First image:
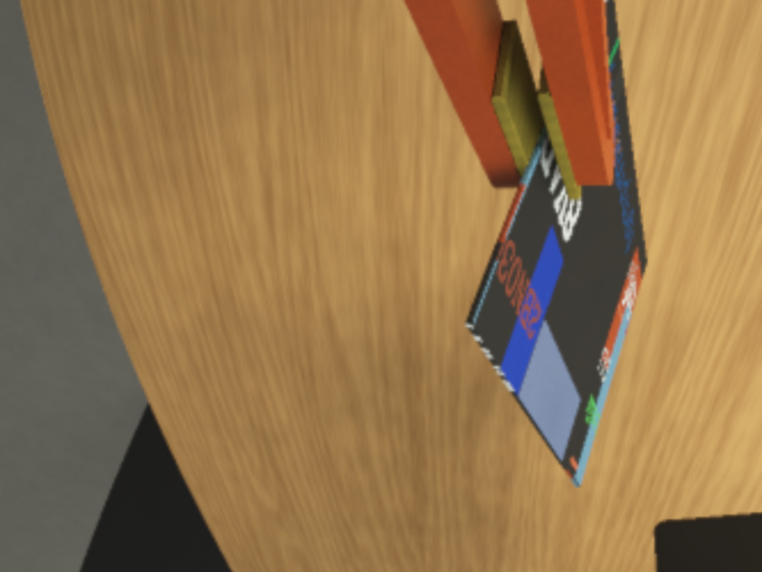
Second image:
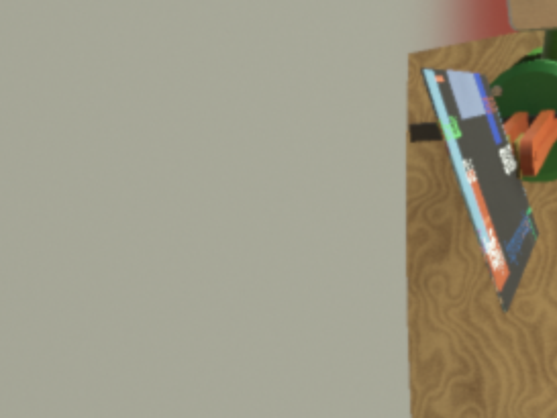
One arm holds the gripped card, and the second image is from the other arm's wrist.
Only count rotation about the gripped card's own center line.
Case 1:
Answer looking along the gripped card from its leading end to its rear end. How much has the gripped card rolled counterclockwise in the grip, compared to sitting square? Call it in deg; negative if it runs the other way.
14
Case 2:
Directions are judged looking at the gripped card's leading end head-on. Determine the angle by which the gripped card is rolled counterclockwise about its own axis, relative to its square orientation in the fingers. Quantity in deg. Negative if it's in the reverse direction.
14
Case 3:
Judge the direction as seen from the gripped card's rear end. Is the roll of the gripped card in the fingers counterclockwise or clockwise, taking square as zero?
clockwise
